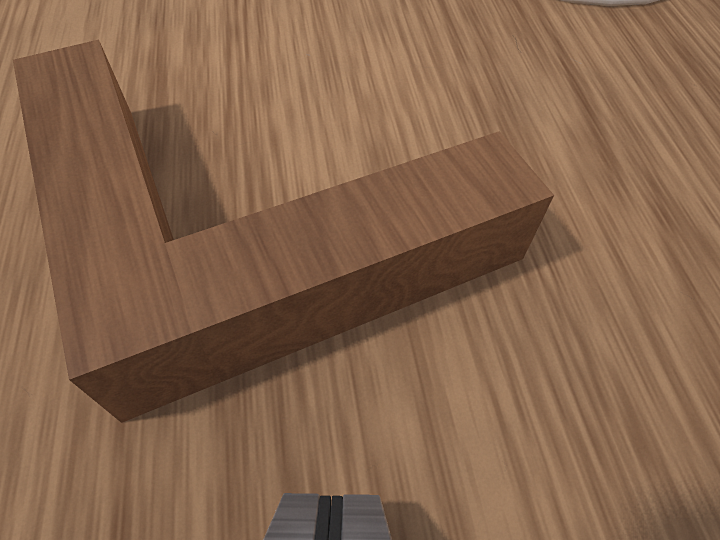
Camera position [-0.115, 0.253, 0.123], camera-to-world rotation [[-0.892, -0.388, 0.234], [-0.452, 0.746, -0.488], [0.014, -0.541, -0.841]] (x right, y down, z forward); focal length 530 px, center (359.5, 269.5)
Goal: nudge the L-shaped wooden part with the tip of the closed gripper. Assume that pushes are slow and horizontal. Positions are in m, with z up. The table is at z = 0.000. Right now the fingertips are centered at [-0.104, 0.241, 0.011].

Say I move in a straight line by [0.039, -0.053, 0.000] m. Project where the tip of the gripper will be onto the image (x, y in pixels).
[295, 242]

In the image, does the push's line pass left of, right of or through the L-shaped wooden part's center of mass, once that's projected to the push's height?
Right of it

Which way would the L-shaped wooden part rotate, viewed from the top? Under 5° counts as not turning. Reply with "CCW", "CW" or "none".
CCW

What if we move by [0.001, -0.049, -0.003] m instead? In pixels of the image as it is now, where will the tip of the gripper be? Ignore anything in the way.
[426, 320]
